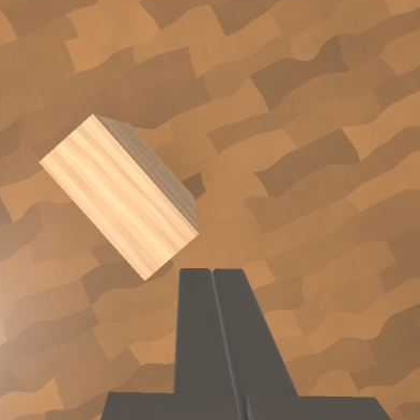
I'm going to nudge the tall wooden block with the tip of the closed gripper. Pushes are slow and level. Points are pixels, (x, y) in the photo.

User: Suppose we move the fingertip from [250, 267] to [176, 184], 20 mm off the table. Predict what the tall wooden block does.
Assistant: It slides, and turns counterclockwise by about 20° (seen from above).
